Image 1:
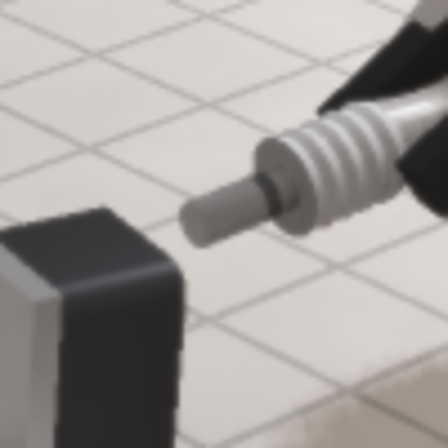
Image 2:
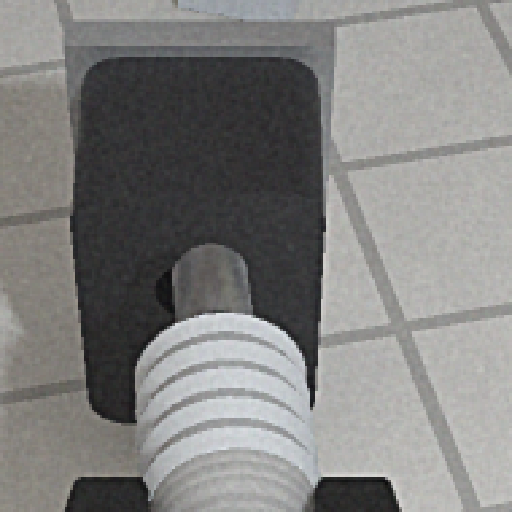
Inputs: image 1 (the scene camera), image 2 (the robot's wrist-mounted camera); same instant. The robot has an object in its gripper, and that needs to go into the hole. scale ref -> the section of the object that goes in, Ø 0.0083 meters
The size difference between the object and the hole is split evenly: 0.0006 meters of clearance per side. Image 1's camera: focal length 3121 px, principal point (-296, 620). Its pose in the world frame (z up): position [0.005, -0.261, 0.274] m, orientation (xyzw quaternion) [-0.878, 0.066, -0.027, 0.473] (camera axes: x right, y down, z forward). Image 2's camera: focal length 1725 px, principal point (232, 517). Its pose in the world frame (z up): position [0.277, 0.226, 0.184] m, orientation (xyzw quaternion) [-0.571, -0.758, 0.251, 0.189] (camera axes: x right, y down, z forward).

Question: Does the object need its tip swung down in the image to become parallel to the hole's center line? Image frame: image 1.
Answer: No

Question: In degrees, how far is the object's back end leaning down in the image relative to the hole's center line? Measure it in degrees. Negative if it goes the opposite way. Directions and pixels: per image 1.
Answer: -9

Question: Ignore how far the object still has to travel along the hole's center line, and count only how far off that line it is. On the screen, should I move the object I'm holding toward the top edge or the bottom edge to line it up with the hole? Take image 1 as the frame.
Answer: bottom

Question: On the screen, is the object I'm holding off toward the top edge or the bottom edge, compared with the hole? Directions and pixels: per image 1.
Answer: top

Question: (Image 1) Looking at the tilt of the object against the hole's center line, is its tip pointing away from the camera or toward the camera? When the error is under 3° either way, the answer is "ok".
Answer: ok

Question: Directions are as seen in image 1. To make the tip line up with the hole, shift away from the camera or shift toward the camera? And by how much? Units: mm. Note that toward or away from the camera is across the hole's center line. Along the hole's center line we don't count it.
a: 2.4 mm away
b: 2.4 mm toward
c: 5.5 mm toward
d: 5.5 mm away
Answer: d

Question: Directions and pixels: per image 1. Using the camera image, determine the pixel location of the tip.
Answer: (193, 226)

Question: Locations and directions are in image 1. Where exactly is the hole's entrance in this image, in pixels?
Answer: (136, 322)

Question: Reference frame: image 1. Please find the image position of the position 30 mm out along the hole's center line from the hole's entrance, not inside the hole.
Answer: (291, 285)

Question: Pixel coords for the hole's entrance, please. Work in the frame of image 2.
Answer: (193, 291)

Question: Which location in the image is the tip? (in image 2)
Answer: (209, 273)

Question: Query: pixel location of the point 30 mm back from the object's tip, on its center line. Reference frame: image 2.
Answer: (227, 457)

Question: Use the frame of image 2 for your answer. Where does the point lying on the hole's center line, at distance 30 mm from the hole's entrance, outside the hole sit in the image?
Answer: (190, 486)

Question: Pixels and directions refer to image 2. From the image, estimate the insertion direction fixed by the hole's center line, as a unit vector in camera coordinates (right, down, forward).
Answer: [0.00, -0.80, 0.60]

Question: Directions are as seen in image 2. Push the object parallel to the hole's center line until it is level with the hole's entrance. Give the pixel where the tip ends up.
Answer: (210, 204)

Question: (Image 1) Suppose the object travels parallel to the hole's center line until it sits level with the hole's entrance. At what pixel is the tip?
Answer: (134, 239)

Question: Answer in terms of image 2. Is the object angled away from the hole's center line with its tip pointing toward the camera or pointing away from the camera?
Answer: Away
